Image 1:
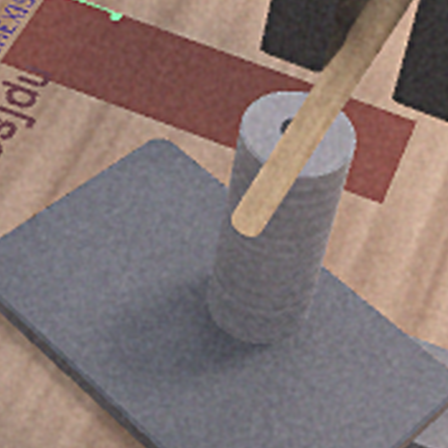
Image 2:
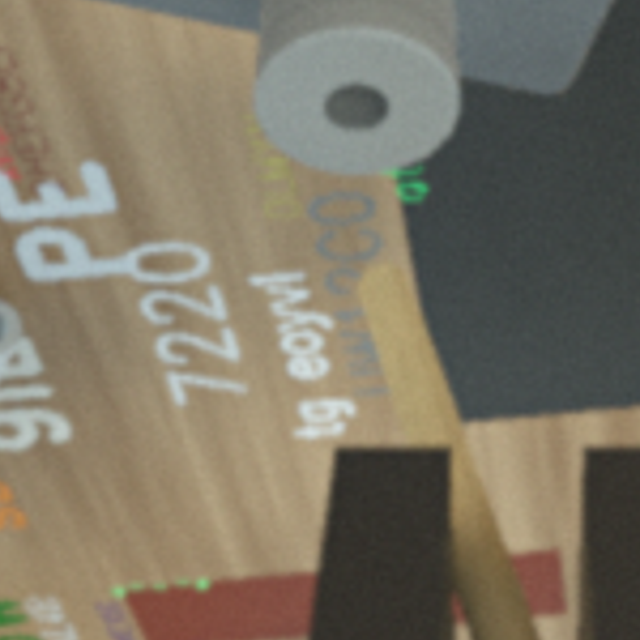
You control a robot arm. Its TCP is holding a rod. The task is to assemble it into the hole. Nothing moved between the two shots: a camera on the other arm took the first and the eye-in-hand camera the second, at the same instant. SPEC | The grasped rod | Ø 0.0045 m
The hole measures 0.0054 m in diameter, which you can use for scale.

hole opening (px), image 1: (298, 131)
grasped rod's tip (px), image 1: (246, 223)
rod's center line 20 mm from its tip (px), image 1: (312, 121)
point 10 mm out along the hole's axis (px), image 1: (310, 82)
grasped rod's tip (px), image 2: (382, 283)
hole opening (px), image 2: (356, 107)
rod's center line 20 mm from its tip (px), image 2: (434, 435)
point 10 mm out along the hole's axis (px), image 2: (354, 198)
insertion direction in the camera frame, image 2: [-0.06, -0.67, 0.74]
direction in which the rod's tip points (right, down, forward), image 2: [-0.28, -0.48, 0.84]
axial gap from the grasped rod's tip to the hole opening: 1.4 mm
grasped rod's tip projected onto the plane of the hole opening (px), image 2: (382, 272)
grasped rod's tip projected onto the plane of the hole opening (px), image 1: (244, 230)

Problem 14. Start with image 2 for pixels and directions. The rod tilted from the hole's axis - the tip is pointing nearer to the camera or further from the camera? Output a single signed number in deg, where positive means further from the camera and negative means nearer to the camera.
+13

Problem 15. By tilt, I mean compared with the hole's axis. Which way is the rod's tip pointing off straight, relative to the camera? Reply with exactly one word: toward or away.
away

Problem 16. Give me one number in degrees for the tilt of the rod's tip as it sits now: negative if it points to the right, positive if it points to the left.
+12°

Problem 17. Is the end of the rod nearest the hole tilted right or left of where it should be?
left

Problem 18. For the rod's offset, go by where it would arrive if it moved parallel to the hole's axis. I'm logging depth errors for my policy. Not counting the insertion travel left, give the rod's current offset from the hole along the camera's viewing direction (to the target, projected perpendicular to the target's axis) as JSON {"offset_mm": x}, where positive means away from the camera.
{"offset_mm": 20.8}

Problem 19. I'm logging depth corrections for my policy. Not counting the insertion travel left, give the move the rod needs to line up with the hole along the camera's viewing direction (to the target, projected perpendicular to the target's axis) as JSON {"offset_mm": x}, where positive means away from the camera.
{"offset_mm": -20.8}
